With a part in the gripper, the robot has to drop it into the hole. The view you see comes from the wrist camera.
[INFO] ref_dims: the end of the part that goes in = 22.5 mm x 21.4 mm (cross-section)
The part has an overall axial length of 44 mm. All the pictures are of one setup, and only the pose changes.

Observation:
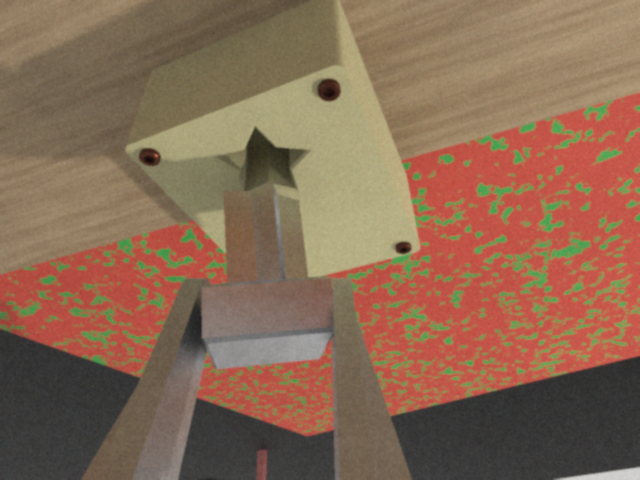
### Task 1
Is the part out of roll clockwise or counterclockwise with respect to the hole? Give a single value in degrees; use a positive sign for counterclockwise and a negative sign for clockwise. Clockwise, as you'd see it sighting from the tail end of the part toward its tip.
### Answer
-28.7

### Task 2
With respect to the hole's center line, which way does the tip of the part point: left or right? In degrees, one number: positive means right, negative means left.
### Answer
-7.6

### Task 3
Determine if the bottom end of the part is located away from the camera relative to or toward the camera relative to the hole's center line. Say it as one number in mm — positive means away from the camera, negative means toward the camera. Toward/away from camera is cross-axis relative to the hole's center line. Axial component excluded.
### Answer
+6.1

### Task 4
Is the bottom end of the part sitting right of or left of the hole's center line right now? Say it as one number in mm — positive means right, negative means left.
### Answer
-0.7

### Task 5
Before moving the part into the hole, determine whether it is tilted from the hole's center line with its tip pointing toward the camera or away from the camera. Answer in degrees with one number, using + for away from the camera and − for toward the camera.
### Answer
-11.2

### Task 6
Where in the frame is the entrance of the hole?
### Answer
[263, 166]

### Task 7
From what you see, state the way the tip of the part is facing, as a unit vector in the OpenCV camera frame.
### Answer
[-0.12, -0.89, 0.43]

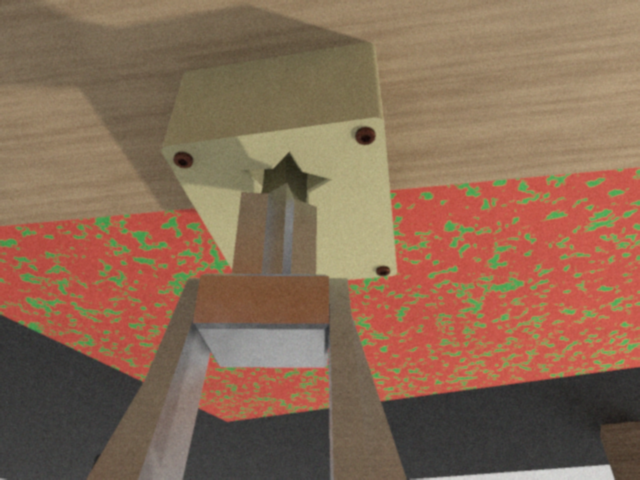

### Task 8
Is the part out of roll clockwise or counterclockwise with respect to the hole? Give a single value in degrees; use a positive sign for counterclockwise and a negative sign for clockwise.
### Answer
-10.1

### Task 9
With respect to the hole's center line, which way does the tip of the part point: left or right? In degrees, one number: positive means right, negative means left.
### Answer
-0.3

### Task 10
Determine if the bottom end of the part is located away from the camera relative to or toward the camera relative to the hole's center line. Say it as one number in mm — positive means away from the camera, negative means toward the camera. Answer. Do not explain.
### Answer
-4.1

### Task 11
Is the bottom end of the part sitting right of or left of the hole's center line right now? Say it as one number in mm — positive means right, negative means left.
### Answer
-2.1

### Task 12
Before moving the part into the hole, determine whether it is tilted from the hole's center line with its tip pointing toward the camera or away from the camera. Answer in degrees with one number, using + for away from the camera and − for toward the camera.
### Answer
-4.5

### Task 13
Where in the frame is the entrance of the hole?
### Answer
[285, 185]

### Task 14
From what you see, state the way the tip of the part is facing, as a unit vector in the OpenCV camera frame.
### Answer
[0.01, -0.85, 0.53]

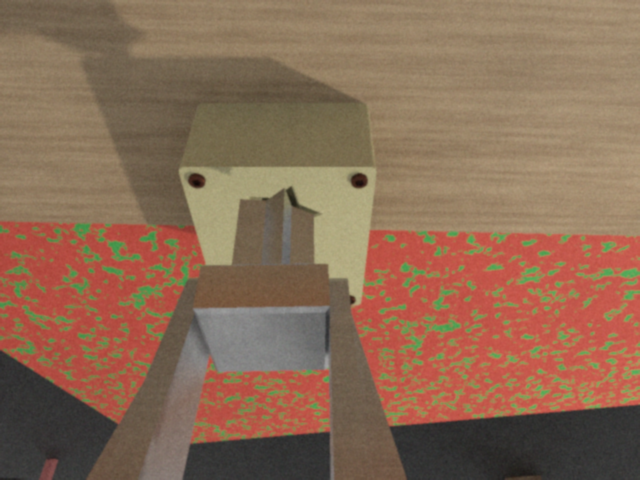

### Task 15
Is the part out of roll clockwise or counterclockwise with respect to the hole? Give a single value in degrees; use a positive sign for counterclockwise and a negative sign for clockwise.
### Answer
0.0

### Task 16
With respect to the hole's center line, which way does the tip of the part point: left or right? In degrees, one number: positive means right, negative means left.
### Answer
-1.2

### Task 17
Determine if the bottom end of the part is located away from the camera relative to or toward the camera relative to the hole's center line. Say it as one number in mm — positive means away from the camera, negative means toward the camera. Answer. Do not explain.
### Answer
-19.8

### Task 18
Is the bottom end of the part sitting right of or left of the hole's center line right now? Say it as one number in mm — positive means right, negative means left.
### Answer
-2.1

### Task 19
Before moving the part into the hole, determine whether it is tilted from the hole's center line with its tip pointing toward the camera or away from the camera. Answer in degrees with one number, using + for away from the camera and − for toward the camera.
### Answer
+0.2

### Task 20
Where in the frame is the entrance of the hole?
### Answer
[281, 213]

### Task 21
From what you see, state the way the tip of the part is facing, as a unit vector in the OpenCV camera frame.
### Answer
[-0.02, -0.75, 0.66]

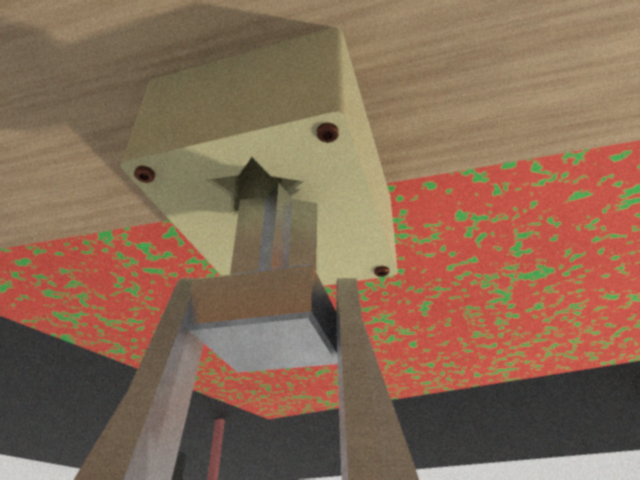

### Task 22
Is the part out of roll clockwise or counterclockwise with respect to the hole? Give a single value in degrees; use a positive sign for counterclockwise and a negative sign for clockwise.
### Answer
-2.6

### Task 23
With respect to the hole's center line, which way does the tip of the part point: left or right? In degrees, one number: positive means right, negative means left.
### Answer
+0.1

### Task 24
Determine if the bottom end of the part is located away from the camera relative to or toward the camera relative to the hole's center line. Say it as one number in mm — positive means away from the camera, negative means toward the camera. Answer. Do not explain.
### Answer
+1.7

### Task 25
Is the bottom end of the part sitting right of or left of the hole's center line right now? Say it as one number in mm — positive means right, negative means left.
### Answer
+7.3

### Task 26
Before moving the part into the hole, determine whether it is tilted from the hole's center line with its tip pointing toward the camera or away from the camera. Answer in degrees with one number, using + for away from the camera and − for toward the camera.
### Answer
+0.1

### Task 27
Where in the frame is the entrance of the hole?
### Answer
[256, 191]

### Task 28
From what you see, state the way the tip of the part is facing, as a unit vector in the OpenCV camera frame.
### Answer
[0.01, -0.82, 0.57]

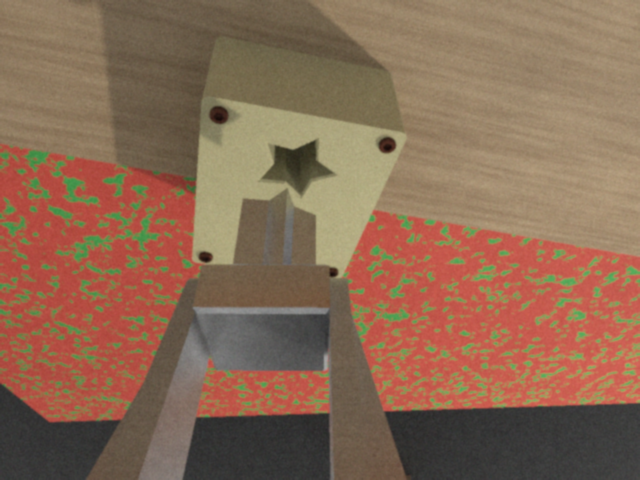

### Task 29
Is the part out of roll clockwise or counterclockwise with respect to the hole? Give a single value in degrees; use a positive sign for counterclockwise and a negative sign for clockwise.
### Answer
+13.1

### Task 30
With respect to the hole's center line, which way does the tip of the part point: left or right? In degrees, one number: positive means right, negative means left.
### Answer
+1.7

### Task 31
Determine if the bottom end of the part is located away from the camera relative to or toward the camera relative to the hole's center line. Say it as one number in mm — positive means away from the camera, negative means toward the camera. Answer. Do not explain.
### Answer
-3.1

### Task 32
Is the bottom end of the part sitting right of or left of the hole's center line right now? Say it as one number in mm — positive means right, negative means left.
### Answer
-5.7

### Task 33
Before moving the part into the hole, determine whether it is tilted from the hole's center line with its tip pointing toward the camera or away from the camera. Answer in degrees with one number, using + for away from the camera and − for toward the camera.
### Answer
+0.5

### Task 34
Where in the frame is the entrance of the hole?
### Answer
[295, 168]

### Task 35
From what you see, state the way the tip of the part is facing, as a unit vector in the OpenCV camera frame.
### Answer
[0.00, -0.76, 0.65]

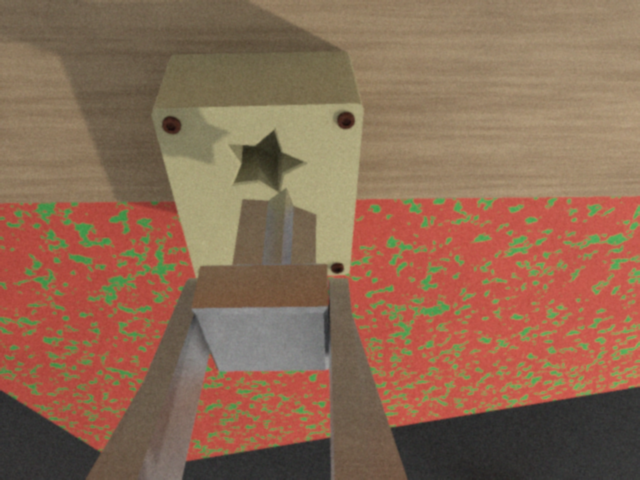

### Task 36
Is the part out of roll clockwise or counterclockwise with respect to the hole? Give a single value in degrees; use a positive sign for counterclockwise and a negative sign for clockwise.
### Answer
+2.2

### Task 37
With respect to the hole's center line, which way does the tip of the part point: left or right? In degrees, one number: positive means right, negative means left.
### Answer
+3.7

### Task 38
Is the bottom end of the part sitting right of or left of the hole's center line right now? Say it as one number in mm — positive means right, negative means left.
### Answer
+4.4

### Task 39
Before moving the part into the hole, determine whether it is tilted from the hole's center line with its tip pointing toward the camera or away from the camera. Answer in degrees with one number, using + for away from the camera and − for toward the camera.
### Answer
-3.6

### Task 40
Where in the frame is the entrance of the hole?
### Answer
[263, 164]

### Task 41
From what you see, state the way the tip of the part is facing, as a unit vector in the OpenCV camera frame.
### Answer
[0.00, -0.76, 0.65]

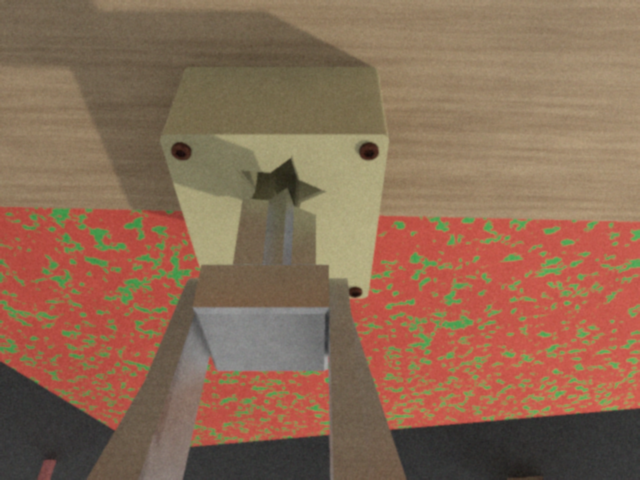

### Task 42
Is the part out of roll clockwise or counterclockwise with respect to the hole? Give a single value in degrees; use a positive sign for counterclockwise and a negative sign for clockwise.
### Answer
0.0

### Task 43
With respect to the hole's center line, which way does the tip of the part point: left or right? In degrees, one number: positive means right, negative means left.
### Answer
0.0

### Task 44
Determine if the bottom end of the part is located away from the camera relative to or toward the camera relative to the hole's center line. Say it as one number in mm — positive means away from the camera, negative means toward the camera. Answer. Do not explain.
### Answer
0.0

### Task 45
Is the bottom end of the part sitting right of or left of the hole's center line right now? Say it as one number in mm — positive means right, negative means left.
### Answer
0.0

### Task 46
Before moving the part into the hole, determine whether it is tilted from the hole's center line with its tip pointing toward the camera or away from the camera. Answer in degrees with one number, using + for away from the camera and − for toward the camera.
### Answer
0.0

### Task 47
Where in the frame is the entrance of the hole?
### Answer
[279, 191]

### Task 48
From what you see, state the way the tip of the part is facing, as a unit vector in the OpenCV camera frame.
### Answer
[0.00, -0.76, 0.65]

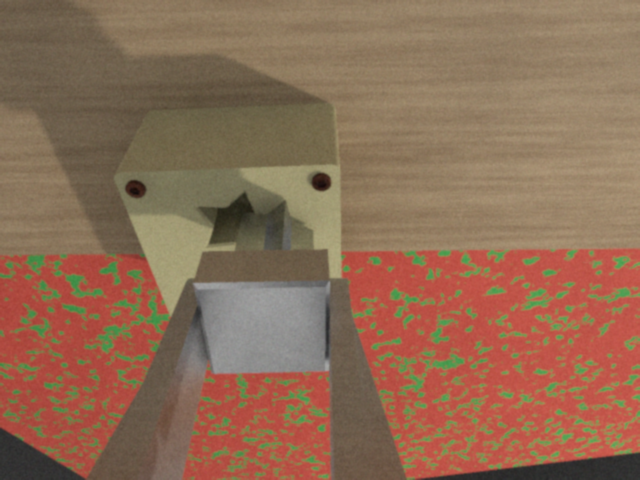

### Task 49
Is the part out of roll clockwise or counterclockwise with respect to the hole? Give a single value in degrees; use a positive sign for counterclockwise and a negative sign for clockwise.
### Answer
-2.2

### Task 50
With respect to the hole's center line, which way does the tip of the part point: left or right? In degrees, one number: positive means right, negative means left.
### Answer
+0.7

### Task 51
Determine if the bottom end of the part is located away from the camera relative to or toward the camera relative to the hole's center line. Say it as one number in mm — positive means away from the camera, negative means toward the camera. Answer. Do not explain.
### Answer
-2.4

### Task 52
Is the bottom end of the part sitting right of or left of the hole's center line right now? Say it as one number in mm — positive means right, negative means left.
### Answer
+11.9

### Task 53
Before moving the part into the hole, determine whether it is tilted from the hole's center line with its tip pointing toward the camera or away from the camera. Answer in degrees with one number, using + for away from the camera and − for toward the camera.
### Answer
+8.3

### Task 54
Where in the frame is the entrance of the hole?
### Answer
[237, 226]

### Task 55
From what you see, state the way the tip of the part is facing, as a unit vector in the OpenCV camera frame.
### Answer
[-0.03, -0.57, 0.82]
